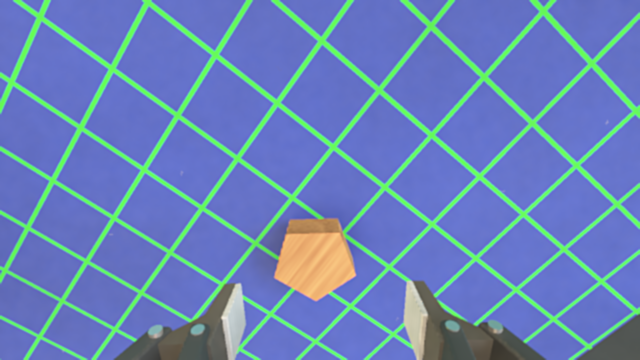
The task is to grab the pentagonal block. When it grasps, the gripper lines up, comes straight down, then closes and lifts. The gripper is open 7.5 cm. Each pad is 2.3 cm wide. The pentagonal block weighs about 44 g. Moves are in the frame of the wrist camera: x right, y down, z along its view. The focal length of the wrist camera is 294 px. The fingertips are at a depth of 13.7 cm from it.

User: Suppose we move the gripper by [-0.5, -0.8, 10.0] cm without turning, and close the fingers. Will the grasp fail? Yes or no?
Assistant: No

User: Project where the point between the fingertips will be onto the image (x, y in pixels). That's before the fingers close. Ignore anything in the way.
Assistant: [315, 240]

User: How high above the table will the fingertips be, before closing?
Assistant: 1.6 cm
